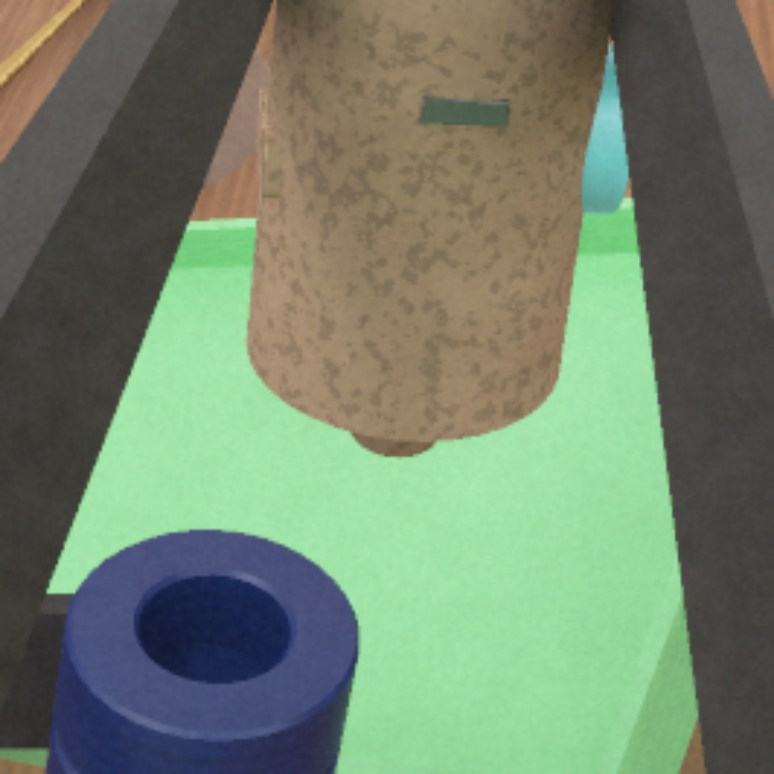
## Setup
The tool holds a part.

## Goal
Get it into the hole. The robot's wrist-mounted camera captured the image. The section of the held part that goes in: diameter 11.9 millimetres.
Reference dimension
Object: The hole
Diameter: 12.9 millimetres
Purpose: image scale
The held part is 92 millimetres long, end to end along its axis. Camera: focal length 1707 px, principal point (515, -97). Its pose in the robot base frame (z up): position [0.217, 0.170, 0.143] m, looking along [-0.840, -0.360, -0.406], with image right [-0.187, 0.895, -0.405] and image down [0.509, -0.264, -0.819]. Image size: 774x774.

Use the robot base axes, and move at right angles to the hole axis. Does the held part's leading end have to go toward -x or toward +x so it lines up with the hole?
+x
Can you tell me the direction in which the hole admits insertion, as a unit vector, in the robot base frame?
[0.27, -0.52, -0.81]
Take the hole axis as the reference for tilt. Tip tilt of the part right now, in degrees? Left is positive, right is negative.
-4°
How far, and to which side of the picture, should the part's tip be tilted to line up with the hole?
4° to the left
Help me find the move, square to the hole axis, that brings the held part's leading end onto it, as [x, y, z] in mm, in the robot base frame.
[1.4, -9.6, 6.6]
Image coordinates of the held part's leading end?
(394, 430)
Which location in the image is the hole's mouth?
(215, 623)
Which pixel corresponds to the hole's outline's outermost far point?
(227, 572)
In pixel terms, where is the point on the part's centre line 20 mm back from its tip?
(420, 210)
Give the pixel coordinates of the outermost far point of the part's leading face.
(397, 404)
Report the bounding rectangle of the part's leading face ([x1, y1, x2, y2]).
[350, 404, 438, 457]
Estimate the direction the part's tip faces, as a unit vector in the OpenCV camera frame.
[-0.12, 0.95, 0.30]
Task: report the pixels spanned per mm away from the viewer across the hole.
8.4
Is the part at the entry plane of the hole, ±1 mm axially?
no
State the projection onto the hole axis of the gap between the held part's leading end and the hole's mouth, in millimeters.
21.6
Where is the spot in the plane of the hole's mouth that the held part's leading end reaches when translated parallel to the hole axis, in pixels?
(352, 646)
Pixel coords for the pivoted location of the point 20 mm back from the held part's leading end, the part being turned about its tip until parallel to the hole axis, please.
(436, 212)
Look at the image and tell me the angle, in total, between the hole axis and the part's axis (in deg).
4
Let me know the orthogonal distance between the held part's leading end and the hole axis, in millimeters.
11.8
